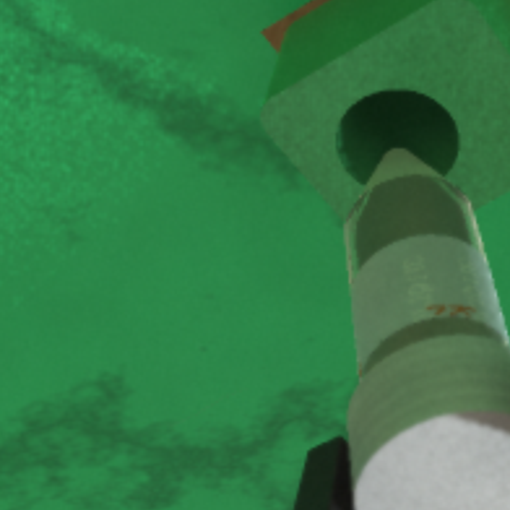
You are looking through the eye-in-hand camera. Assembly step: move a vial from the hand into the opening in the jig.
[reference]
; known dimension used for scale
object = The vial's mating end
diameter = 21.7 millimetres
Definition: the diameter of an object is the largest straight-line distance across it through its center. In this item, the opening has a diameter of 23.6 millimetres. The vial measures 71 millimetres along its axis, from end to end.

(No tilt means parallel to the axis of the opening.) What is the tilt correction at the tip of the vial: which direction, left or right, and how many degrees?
Right, 8.7°

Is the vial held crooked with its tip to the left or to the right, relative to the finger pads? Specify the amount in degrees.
left, 7.7°

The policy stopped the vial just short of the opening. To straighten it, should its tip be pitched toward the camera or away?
Its tip should be pitched away from the camera.

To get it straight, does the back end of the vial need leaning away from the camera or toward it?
Toward the camera

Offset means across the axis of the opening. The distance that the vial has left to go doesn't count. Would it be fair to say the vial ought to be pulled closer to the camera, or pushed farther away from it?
pushed

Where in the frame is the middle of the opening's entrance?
(397, 143)

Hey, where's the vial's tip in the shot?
(397, 160)

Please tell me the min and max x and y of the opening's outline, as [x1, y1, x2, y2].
[335, 89, 459, 194]

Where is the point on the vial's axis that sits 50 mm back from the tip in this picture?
(435, 364)

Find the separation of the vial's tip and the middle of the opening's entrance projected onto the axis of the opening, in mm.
9.2 mm

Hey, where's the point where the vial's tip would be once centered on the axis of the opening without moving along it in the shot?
(395, 170)

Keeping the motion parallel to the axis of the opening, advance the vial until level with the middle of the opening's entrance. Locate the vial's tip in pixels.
(399, 133)
